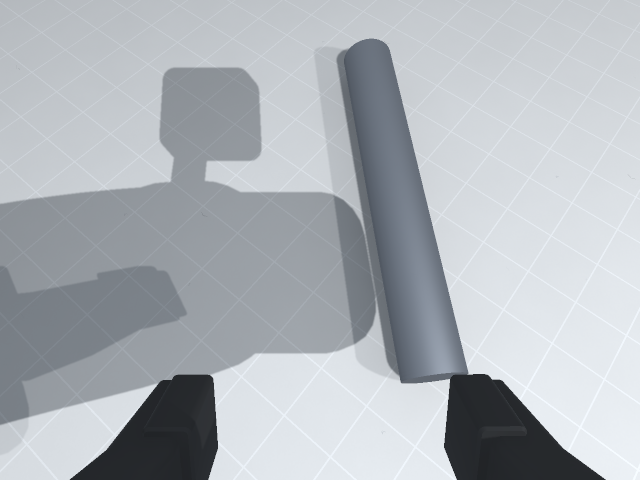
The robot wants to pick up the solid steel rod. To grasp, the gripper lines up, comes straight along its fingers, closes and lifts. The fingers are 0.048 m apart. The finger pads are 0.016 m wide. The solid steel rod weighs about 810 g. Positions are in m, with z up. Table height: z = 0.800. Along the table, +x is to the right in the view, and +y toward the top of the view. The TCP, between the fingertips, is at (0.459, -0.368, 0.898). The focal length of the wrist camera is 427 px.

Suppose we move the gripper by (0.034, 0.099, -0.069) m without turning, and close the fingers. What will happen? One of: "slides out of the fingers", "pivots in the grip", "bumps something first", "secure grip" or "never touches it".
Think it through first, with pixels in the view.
Open fingertips: (346, 186) and (452, 186)
Their height above the table: 0.029 m
Way in: clear.
The fingers overlap it by 0.004 m from their tips.
They meet a corner or a slope.
That's too steep for friction to hold.
Answer: slides out of the fingers
